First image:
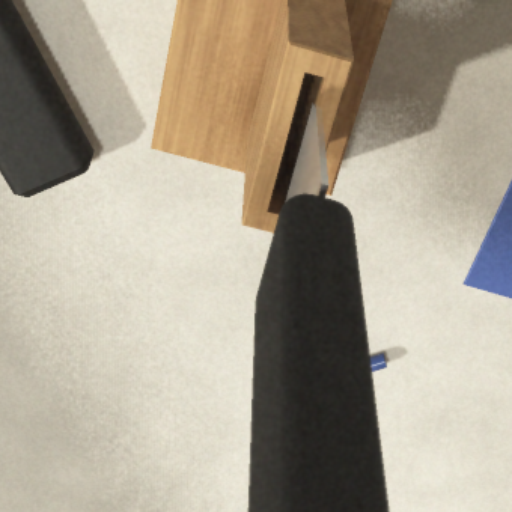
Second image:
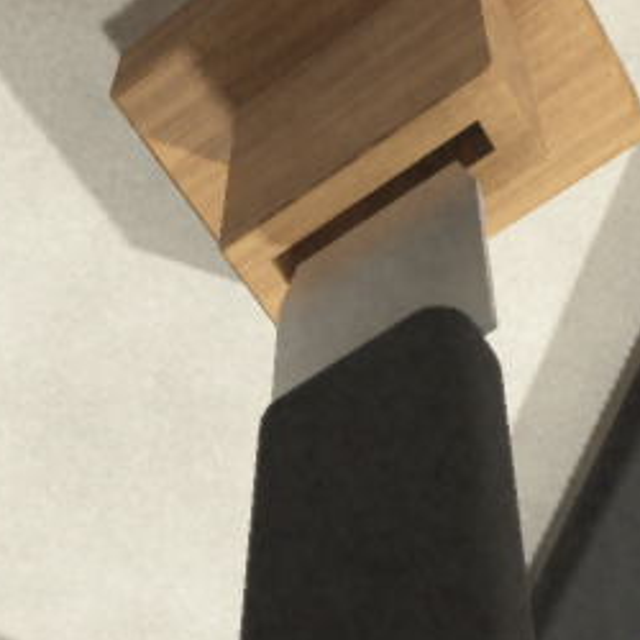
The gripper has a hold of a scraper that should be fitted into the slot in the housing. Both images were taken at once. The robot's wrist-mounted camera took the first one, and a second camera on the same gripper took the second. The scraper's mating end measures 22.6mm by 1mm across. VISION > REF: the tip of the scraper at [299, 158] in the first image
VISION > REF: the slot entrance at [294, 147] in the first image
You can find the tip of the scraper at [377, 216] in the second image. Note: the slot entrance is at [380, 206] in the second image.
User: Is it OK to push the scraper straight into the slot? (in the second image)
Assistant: Yes. It's lined up and straight, so slide it straight in.
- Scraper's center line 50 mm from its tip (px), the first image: [304, 303]
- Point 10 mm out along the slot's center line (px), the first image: [295, 171]
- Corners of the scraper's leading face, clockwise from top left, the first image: [312, 104], [315, 105], [286, 208], [283, 207]
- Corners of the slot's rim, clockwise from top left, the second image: [270, 260], [477, 119], [495, 149], [289, 287]
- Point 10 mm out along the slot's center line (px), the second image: [382, 246]
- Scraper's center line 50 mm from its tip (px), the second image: [379, 473]
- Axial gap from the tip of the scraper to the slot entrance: 0.40 cm
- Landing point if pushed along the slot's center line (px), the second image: [376, 200]
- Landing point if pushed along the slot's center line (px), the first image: [298, 148]
